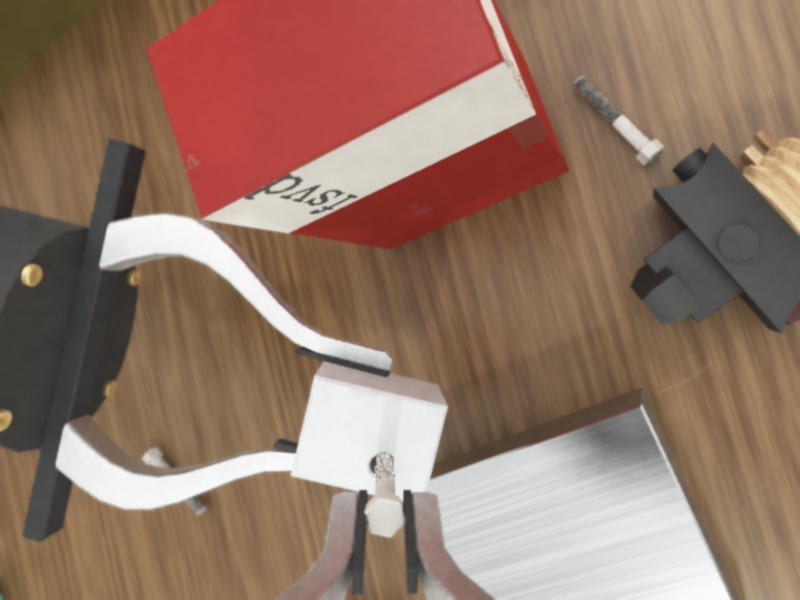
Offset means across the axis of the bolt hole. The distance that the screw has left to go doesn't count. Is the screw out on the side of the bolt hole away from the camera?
No
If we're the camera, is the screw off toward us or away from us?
toward us
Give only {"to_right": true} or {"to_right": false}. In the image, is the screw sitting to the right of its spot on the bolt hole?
{"to_right": true}
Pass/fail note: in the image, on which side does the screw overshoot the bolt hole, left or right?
Right
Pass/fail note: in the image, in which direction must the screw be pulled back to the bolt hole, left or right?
Left
